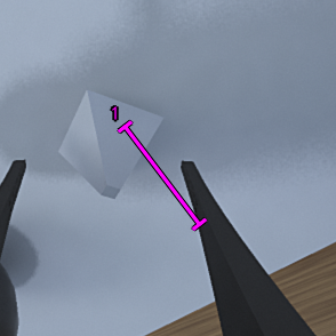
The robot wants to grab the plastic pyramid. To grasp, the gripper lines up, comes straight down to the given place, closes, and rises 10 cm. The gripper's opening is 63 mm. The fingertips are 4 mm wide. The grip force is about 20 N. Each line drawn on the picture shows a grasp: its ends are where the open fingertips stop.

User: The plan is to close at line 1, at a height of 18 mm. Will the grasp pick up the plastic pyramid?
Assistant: No
